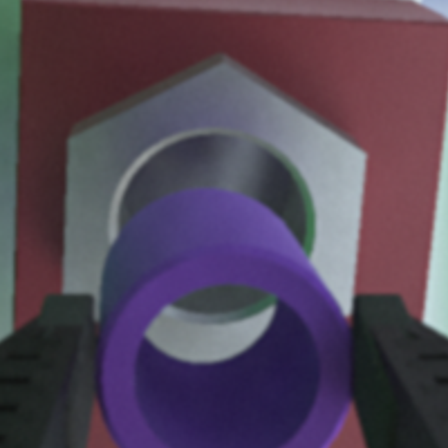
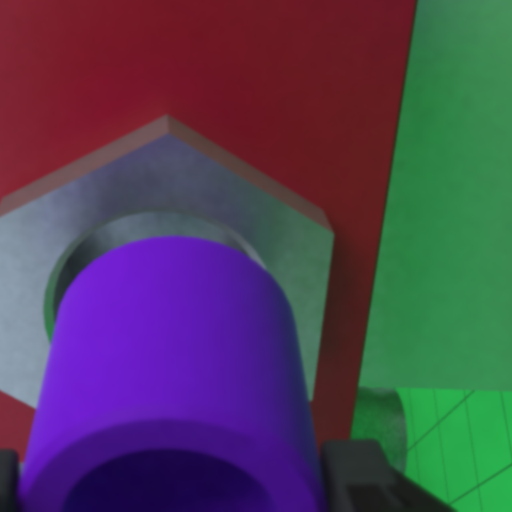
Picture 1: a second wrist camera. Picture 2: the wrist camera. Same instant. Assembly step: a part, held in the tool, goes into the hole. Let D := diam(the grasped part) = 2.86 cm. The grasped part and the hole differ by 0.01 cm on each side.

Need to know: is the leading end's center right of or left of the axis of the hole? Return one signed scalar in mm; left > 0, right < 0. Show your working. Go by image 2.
Leading end at (175, 340), hole at (159, 314)
Gap along the axis ≈ 13.5 mm
Pushed straight in, it lands at (172, 288)
Its miss has a component of 14.3 px right
Scale that way ≈ 7.49 px/mm
Offset = 14.3 / 7.49 = 1.9 mm
So: -1.9
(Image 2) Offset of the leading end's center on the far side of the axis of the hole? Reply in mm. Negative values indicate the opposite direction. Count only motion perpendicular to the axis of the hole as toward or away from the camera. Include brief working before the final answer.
Image 2: leading end at (175, 340), hole at (159, 314)
Image 1: leading end at (204, 290), hole at (212, 228)
Let g be the gap along the axis, d the offset away from image 2's camera, and s the offset to the right in image 2
s ≈ 1.9 mm
In image 2 it looks 3.1 mm out along the axis: 0.48 g + 0.88 d - 0.01 s = 3.1
In image 1 it looks 8.2 mm out along the axis: 0.35 g - 0.93 d - 0.1 s = 8.2
Solving: g = 13.6 mm, d = -3.9 mm
So: -3.9
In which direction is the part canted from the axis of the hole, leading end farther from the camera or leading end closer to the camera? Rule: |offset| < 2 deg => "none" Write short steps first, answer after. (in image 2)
If it were straight, the part would be seen about 30° from end-on
It's seen about 36° from end-on
Its rear end leans 36 - 30 = 6° farther from the camera, so its leading end points closer to the camera
So: Closer
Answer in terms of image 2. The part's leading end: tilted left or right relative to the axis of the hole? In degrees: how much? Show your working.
Leading end at (175, 340)
20 mm back along its center line: (171, 460)
If it were straight, that would be at (180, 442)
The difference has a component of 9.7 px left
At about 10.1 px/mm, that's 9.7 / 10.1 = 1.0 mm
Its rear end leans asin(1.0 / 20) = 3° that way, so its leading end points right
So: 3 deg right
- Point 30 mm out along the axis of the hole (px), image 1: (225, 317)
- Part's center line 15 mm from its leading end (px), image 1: (214, 329)
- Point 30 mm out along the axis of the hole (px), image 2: (162, 453)
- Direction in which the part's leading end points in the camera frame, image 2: [0.05, -0.49, 0.87]
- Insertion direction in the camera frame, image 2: [0.01, -0.39, 0.92]
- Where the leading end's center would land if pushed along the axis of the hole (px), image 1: (200, 253)
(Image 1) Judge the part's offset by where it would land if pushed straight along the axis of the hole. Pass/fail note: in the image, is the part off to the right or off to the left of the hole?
Off to the left
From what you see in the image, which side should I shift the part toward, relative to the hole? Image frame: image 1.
The right
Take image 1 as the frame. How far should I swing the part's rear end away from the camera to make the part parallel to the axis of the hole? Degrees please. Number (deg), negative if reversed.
6
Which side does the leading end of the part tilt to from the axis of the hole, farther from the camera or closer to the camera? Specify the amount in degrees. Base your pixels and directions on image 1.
6 deg farther
